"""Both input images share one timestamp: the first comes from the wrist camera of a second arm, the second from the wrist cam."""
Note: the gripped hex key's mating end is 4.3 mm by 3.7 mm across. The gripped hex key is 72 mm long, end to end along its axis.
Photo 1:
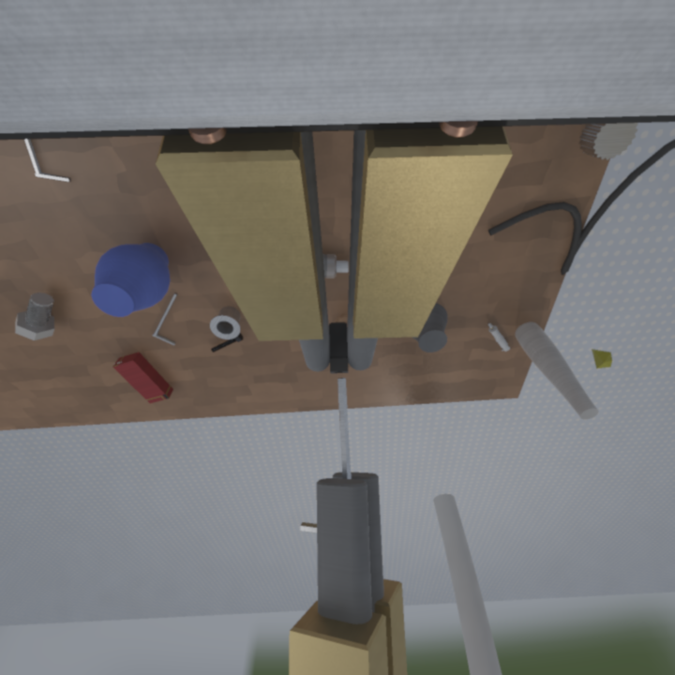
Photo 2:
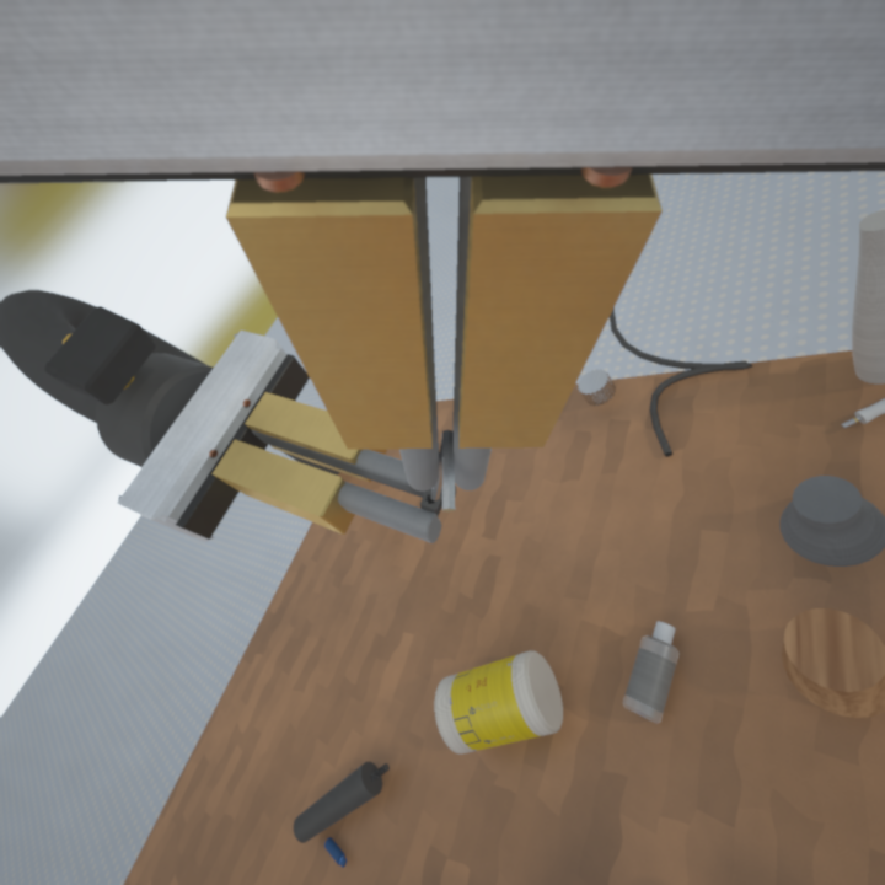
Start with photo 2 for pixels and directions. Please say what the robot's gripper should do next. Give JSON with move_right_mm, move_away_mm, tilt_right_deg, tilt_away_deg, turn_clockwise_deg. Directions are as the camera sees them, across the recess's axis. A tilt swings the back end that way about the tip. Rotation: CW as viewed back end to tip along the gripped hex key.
{"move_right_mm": -2.0, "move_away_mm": 0.0, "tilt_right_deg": -5, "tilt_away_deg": 1, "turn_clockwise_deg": 23}
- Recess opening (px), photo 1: [339, 372]
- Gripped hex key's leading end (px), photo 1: [341, 378]
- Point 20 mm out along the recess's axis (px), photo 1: [340, 415]
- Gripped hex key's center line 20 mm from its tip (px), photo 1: [343, 420]
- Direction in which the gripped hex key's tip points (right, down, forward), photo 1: [-0.05, -0.99, 0.12]
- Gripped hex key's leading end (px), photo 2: [434, 496]
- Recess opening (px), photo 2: [430, 498]
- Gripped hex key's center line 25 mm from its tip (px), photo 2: [438, 480]
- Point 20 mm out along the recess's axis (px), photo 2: [429, 486]
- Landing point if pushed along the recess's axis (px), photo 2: [435, 498]
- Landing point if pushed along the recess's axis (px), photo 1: [341, 372]
